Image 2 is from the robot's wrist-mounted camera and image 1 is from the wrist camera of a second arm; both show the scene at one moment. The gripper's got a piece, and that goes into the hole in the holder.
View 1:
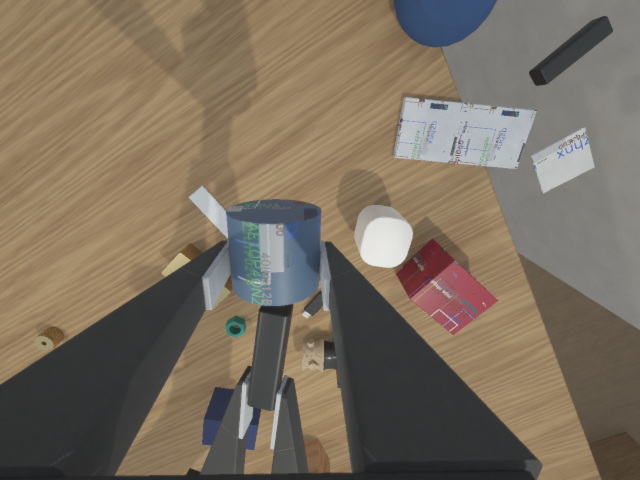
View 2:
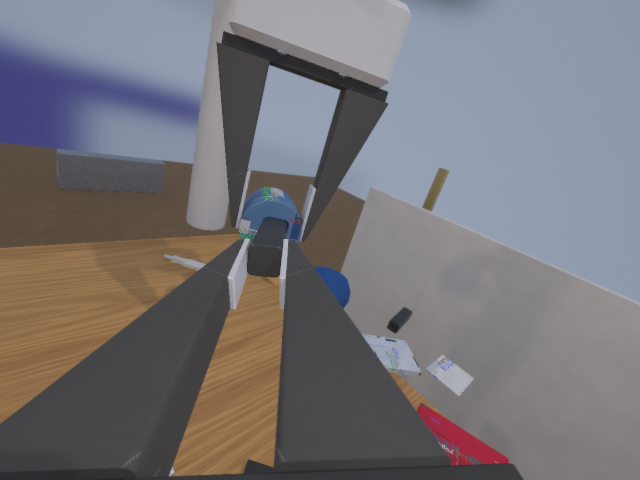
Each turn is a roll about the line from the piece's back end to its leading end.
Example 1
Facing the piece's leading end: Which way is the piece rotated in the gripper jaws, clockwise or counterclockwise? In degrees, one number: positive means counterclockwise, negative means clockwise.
6

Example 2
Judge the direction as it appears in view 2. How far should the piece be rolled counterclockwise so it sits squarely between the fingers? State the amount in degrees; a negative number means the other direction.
6
